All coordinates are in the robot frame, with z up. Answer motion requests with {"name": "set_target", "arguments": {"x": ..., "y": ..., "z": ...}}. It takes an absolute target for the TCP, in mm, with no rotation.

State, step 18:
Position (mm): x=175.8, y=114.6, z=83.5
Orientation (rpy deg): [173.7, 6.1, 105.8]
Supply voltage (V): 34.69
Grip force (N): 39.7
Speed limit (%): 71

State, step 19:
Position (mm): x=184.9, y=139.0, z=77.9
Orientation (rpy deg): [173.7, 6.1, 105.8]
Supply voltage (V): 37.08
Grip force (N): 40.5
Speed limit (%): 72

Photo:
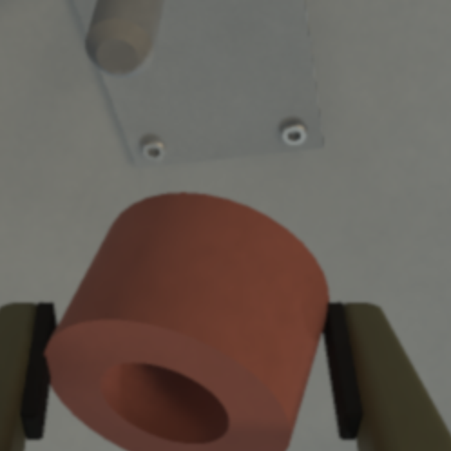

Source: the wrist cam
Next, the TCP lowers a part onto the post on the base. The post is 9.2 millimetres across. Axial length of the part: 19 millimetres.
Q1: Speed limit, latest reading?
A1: 72%

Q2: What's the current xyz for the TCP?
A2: x=184.9, y=139.0, z=77.9
